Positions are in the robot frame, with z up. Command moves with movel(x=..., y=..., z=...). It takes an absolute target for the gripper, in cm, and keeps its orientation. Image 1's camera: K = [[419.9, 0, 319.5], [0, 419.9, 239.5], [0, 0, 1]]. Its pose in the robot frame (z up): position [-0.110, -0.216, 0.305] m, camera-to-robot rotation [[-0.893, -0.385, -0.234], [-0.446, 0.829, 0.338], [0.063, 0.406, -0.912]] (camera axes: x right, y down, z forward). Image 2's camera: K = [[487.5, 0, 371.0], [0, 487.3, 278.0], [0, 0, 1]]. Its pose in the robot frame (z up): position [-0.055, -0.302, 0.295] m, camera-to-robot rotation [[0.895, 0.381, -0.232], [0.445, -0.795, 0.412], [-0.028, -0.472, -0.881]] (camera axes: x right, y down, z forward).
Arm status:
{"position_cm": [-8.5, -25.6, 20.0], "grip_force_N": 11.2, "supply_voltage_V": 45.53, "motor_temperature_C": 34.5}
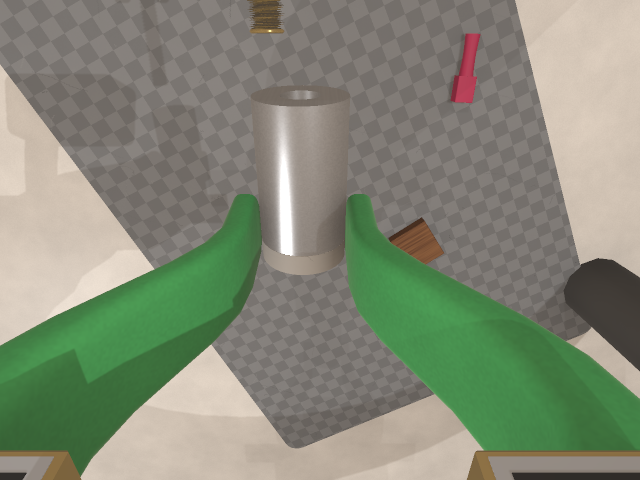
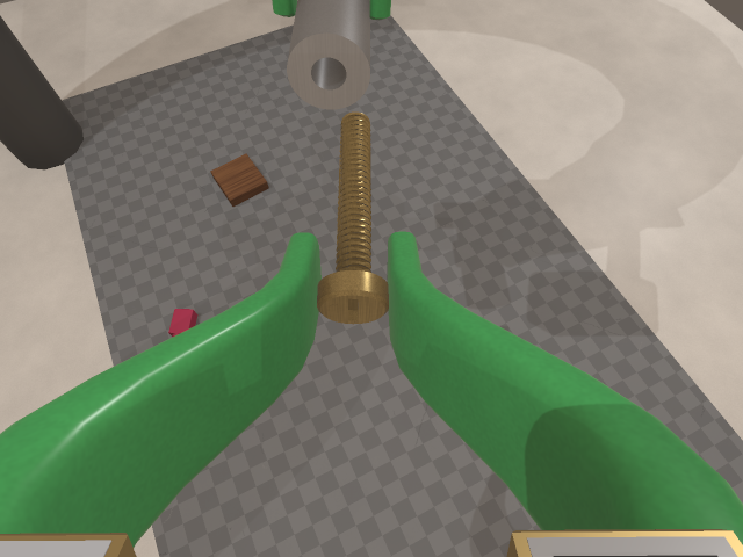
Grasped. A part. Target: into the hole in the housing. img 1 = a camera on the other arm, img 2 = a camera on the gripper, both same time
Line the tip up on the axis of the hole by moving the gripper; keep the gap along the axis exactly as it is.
movel(x=-9.2, y=-25.8, z=20.7)

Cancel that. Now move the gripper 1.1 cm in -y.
movel(x=-8.5, y=-26.7, z=20.0)
